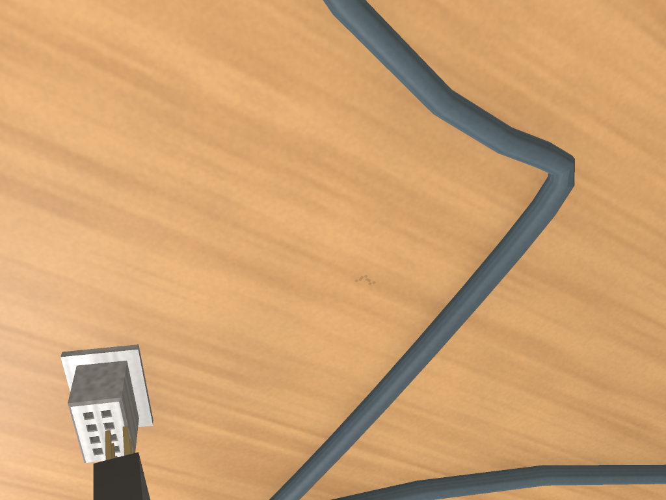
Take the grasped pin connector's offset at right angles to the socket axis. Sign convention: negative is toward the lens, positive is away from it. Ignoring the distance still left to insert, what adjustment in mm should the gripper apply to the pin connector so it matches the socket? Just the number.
-1
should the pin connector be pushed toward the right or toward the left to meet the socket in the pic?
toward the left
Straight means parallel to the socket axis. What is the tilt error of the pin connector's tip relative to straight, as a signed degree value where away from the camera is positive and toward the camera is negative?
+7.9°
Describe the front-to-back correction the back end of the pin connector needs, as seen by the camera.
Leaning away from the camera
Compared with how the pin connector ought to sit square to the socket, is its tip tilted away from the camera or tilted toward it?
Away from the camera
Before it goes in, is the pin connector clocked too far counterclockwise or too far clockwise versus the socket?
counterclockwise
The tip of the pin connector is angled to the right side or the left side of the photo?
It is angled to the left side.
